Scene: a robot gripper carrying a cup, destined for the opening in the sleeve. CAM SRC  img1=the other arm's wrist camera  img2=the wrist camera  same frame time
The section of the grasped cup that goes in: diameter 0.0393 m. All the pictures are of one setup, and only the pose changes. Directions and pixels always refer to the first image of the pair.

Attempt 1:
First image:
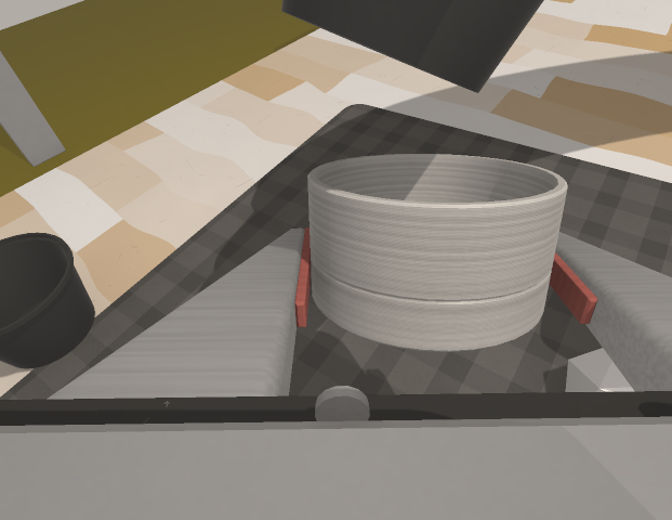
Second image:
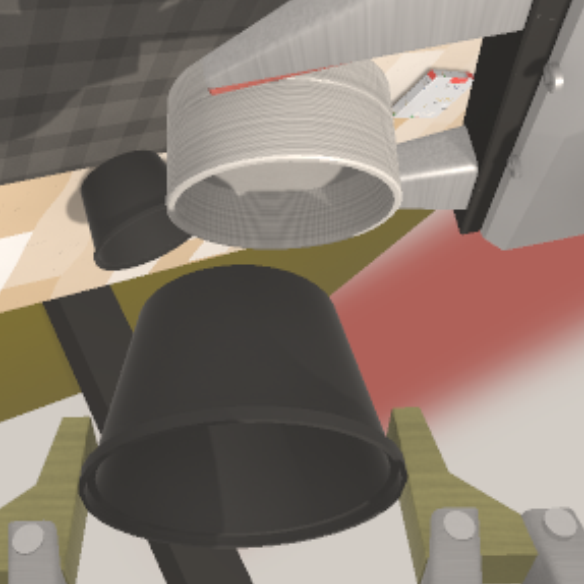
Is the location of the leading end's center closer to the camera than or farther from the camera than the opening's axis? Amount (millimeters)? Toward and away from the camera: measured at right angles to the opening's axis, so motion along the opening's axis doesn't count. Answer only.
farther, 9.7 mm

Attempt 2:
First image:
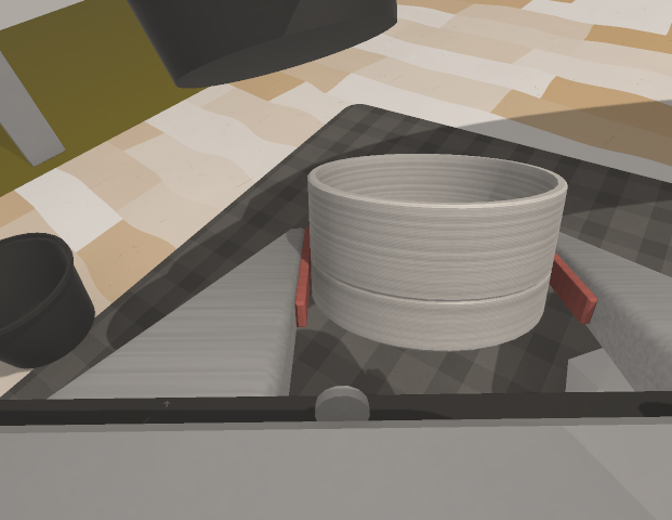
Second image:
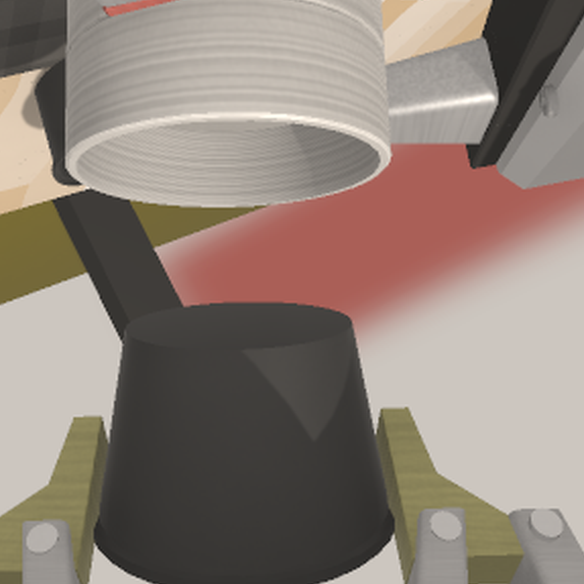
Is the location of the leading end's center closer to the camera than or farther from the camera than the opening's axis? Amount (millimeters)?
farther, 3.0 mm
